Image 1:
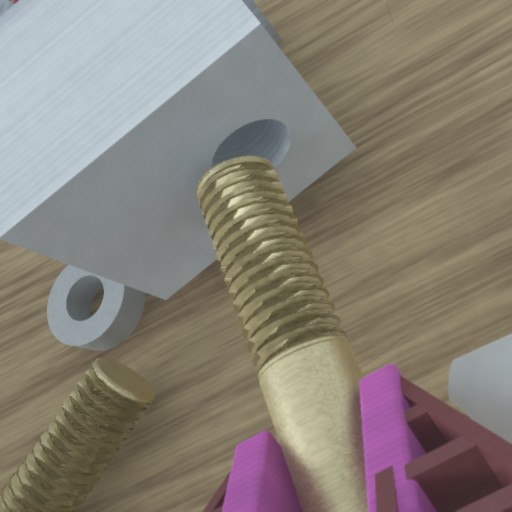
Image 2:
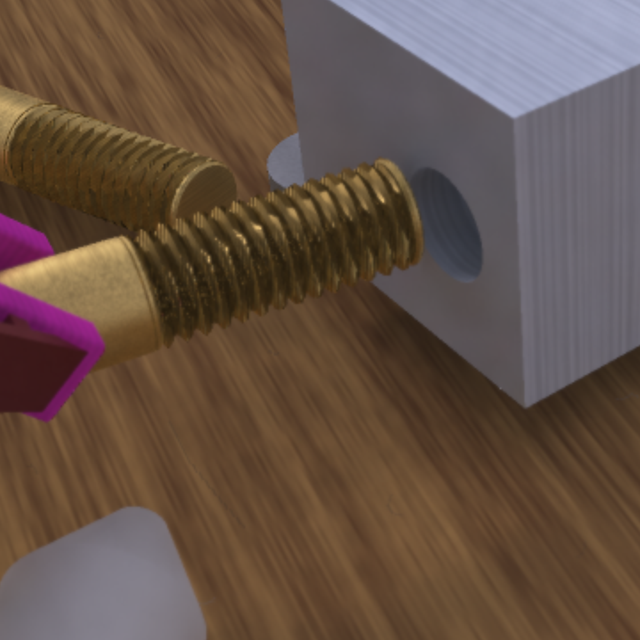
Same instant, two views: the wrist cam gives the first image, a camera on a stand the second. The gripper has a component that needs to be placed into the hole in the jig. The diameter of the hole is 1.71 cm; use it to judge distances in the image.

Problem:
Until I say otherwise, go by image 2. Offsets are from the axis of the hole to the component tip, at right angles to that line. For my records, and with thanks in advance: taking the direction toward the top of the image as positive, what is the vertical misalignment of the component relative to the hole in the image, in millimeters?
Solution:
+4.3 mm

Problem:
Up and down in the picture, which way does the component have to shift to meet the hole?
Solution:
Down

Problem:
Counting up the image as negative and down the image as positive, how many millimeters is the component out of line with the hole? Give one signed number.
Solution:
-4.3 mm

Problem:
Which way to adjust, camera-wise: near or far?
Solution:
Near.

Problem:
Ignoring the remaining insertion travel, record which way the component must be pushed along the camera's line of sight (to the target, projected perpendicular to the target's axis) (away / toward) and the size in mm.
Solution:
Toward, 3.5 mm

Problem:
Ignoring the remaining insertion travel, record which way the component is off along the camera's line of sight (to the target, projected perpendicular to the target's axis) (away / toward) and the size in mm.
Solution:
Away, 3.5 mm

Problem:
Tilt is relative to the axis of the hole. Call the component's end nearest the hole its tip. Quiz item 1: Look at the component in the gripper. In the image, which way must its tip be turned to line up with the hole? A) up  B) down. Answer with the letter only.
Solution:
A

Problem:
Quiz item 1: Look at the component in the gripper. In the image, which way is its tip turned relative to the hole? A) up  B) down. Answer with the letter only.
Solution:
B

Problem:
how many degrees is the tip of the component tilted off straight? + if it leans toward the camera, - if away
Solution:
+7°

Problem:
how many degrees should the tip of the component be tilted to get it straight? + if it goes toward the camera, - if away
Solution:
-7°
